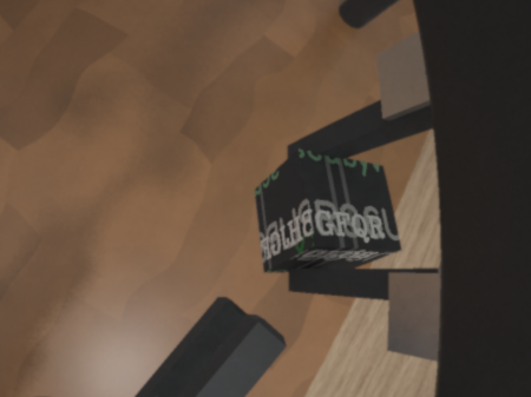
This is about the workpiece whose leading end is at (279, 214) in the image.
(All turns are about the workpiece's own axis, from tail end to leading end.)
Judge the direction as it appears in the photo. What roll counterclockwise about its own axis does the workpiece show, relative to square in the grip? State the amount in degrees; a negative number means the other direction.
14

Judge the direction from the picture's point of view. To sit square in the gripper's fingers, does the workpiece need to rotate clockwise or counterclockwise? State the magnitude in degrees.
14 degrees clockwise

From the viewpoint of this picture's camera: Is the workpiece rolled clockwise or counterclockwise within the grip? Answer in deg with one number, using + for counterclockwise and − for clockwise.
14

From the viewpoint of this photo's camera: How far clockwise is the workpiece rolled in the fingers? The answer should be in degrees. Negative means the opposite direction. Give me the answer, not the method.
-14
